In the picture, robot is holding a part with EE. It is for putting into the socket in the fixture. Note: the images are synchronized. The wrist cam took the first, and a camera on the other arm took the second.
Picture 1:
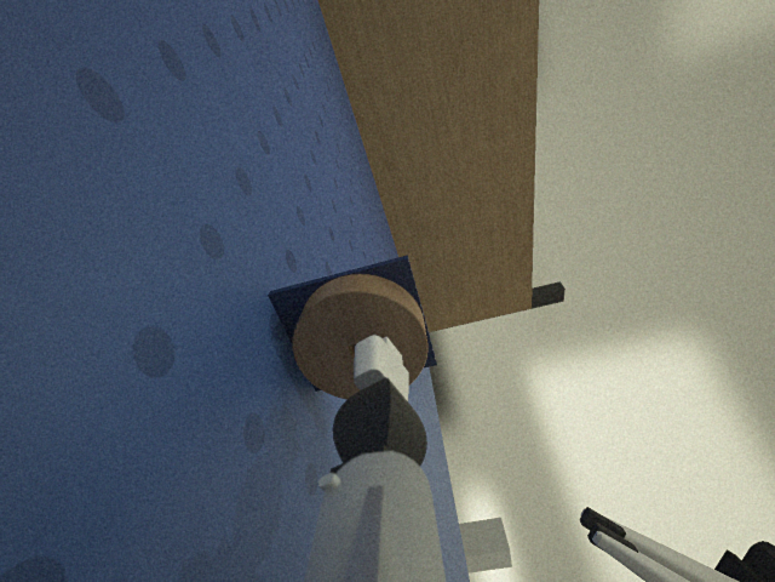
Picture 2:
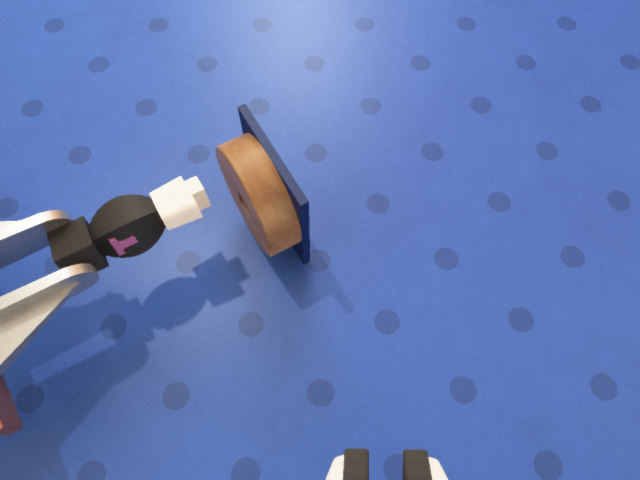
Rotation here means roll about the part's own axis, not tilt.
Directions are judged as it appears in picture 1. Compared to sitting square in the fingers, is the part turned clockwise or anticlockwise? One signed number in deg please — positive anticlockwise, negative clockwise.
24

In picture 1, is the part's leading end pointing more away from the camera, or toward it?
Away

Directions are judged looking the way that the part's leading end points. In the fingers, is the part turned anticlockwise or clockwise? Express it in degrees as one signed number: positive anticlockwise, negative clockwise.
24

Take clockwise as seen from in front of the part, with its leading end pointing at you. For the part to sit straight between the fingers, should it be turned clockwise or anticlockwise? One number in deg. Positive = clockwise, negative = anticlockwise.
-24
